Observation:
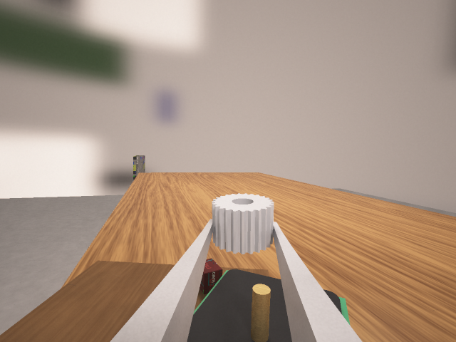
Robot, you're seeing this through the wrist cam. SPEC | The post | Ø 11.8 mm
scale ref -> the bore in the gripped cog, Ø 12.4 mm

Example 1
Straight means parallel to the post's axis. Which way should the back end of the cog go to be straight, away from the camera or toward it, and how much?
Away from the camera, 4 degrees.
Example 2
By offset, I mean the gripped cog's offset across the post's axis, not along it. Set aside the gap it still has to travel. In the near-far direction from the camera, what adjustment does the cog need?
Move it farther from the camera.
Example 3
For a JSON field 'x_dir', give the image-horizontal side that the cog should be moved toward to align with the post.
right
